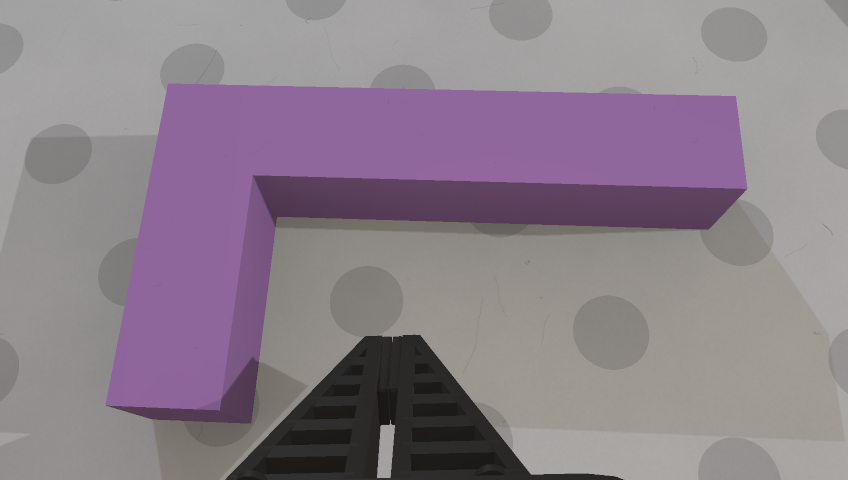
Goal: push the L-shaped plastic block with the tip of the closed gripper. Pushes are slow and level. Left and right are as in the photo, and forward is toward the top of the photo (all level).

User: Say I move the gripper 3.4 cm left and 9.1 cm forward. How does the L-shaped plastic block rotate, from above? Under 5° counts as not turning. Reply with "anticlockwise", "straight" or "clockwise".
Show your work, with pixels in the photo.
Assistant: The push goes from [393, 352] to [270, 13].
In the photo, it goes mostly up.
The center of mass is at [380, 196]. Projected to the push's height, it's at [377, 186].
The push's line passes left of the center of mass.
Pushing up, left of the center of mass, turns it clockwise.
Answer: clockwise

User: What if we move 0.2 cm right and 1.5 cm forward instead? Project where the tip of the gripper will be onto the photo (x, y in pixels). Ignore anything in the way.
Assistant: [402, 286]

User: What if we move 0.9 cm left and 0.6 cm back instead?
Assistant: [351, 378]

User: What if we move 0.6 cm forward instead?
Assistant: [393, 327]

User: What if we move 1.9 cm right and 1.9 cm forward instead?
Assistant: [477, 269]
